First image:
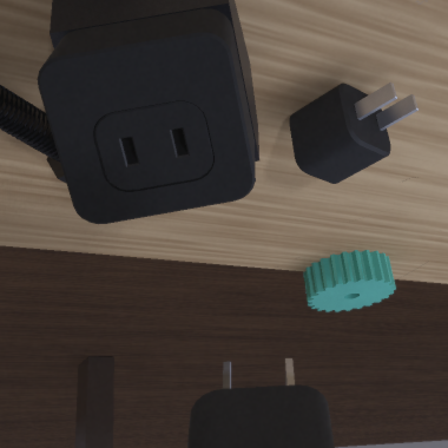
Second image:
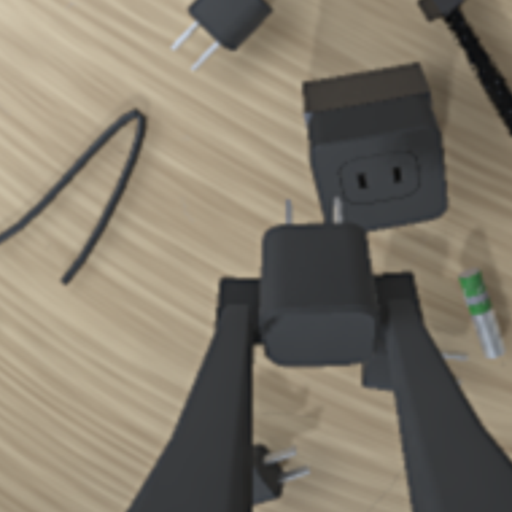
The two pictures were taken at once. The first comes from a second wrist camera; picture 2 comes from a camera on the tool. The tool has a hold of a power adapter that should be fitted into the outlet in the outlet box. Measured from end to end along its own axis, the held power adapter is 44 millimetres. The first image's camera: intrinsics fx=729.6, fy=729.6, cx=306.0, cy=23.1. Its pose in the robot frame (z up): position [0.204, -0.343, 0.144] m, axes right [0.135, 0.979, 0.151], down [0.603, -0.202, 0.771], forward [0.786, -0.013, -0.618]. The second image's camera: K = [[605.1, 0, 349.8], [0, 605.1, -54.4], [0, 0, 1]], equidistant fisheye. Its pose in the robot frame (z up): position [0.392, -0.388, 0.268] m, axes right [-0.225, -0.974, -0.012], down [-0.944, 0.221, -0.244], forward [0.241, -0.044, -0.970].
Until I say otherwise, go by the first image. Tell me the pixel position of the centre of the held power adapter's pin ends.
[258, 371]
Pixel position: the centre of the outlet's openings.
[154, 147]
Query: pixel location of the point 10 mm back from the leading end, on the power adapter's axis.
[259, 409]
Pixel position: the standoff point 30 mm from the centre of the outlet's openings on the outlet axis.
[138, 214]
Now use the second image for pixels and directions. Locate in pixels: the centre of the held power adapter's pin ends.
[312, 206]
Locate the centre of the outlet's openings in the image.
[380, 178]
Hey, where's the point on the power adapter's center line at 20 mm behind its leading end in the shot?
[315, 262]
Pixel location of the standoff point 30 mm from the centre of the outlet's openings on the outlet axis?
[391, 238]
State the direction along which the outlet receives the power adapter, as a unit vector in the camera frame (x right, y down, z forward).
[-0.08, -0.32, 0.94]
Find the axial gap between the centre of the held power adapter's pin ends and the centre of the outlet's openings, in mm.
44.4
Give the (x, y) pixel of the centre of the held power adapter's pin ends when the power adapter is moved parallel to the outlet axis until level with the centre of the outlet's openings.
[308, 114]
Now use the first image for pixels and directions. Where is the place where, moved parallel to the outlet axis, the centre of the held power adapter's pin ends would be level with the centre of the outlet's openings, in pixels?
[254, 244]
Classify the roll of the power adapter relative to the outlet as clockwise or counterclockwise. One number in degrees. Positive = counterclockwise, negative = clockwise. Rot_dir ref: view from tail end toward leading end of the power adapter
-10
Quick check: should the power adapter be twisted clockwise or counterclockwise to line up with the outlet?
counterclockwise
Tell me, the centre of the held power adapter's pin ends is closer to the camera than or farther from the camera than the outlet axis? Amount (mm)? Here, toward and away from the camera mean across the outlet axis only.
26.5 mm farther
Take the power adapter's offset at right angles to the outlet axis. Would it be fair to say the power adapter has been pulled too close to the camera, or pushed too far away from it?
pushed
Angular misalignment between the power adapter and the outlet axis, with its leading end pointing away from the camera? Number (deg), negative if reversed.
2
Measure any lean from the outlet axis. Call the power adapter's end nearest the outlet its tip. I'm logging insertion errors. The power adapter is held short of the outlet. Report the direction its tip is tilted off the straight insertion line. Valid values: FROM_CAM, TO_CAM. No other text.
FROM_CAM
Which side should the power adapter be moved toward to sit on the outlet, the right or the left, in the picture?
left
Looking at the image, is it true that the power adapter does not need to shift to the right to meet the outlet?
Yes
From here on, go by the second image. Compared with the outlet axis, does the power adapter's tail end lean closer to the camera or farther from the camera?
Farther
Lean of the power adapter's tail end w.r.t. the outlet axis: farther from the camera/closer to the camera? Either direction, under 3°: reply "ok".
ok
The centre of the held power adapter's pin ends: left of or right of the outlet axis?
Left
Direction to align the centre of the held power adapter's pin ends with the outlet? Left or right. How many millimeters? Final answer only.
21.4 mm right
